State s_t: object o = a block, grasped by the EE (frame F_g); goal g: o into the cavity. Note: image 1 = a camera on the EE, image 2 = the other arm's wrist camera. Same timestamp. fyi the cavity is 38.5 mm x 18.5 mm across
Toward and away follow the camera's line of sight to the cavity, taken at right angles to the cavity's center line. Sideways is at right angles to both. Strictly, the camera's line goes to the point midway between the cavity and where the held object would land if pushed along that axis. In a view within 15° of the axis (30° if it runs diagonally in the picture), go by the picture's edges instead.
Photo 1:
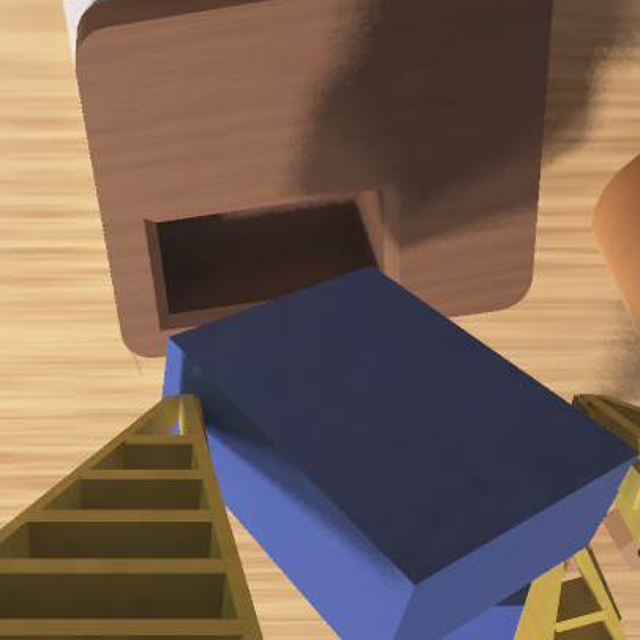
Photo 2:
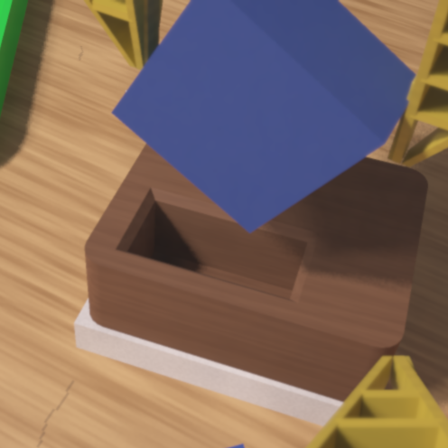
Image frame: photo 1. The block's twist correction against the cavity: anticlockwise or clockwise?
The twist correction is anticlockwise.

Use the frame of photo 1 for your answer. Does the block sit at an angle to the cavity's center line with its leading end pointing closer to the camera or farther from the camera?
Closer

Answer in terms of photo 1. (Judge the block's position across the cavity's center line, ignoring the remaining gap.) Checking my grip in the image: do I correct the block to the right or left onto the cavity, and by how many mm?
Right, 5.8 mm

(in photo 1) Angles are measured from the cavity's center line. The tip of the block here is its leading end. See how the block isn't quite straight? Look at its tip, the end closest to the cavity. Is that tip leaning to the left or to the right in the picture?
Left

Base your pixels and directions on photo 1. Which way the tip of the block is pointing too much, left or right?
It points too much to the left.
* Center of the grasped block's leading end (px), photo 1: (267, 344)
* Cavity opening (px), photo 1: (274, 258)
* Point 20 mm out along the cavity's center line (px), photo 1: (299, 317)
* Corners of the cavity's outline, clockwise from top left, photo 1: (156, 227), (387, 193), (388, 289), (170, 320)
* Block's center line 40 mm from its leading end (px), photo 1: (494, 546)
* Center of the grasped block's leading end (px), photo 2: (202, 147)
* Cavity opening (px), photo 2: (219, 241)
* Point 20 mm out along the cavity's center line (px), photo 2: (227, 176)
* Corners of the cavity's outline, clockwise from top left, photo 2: (155, 194), (309, 236), (291, 293), (126, 245)
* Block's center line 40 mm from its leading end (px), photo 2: (311, 41)
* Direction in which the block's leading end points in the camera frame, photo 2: [-0.43, 0.31, 0.85]
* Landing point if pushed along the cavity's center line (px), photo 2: (195, 234)
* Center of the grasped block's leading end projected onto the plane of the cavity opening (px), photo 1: (240, 264)
